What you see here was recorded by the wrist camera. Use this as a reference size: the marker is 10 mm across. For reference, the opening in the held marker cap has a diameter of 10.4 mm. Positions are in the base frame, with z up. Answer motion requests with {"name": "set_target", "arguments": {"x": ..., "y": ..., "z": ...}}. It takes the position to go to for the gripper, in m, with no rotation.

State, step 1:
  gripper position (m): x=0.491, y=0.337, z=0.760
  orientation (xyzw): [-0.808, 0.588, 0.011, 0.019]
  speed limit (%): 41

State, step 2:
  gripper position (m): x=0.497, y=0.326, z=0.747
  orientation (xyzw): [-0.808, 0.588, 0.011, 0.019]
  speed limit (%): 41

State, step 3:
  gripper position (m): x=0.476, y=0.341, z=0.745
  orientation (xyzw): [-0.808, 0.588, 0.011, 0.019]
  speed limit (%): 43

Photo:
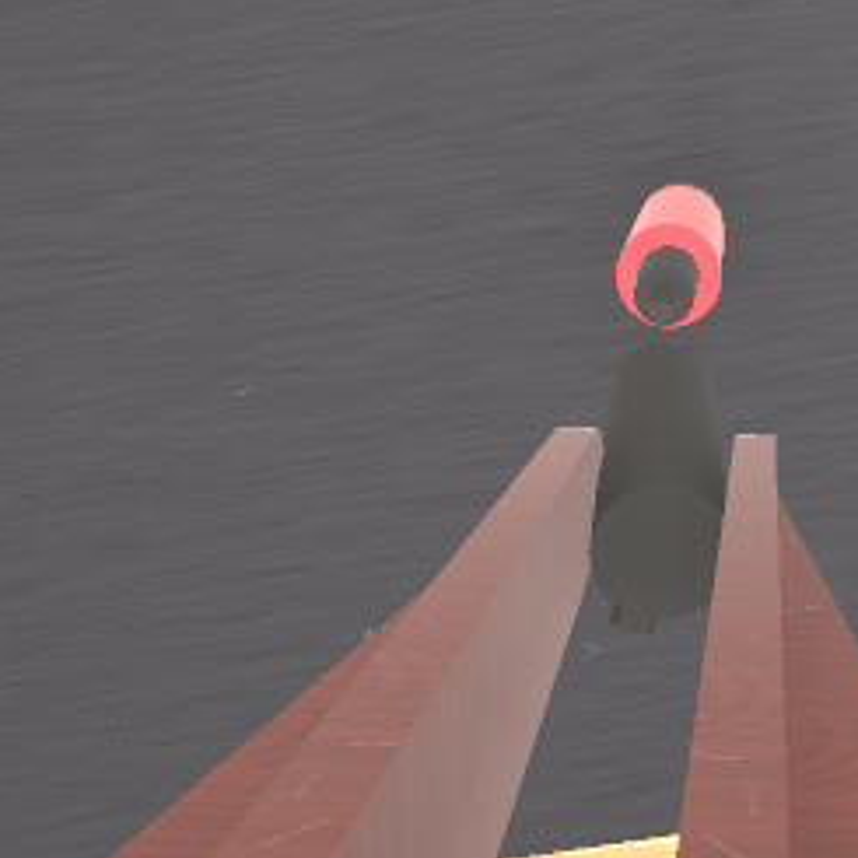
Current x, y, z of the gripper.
x=0.476, y=0.341, z=0.745

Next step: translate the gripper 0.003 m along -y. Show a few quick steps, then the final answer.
Now at x=0.476, y=0.341, z=0.745
Move by x=0.000, y=-0.003, z=0.000
x: 0.476 + 0.000 = 0.476
y: 0.341 - 0.003 = 0.338
z: 0.745 + 0.000 = 0.745
So: {"name": "set_target", "arguments": {"x": 0.476, "y": 0.338, "z": 0.745}}
